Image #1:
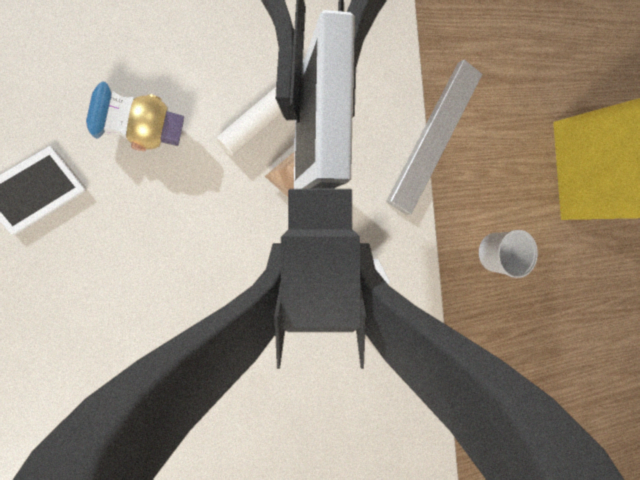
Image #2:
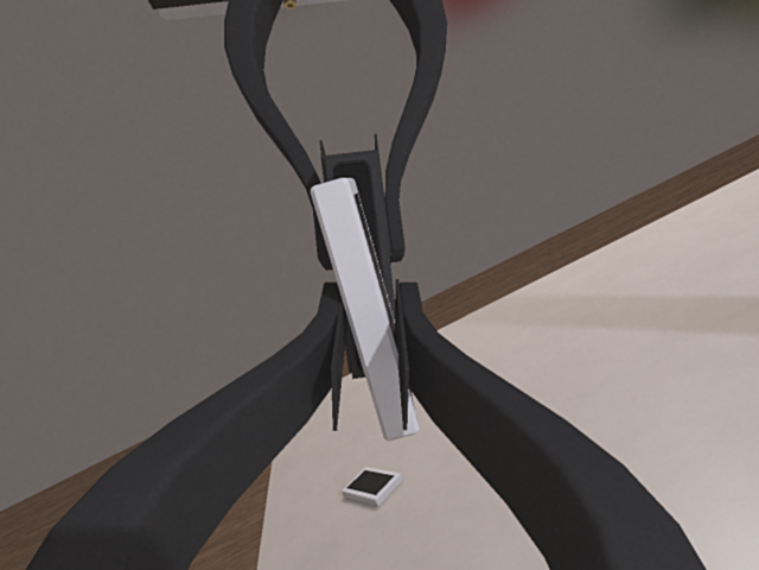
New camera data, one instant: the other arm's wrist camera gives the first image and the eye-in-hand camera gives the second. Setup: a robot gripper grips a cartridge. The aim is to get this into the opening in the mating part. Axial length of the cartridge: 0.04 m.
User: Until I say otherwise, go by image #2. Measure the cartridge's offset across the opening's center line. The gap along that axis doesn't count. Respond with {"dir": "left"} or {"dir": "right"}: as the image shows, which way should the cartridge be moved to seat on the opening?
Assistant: {"dir": "left"}
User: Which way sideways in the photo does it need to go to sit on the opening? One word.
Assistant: left
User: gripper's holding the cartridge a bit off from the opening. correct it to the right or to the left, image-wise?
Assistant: to the left
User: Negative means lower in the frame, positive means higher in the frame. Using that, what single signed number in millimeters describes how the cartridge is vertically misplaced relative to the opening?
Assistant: -3.1 mm
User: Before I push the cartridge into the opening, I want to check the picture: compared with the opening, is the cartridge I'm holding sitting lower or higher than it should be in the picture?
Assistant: lower
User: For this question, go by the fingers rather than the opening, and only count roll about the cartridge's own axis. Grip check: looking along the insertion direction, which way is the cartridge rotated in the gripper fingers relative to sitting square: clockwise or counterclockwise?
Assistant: Counterclockwise
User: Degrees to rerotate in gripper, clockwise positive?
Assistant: +16°
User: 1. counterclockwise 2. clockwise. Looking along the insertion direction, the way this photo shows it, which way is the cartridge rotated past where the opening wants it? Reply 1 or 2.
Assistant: 1
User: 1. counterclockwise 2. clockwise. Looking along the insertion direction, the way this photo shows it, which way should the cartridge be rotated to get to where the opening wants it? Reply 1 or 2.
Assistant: 2
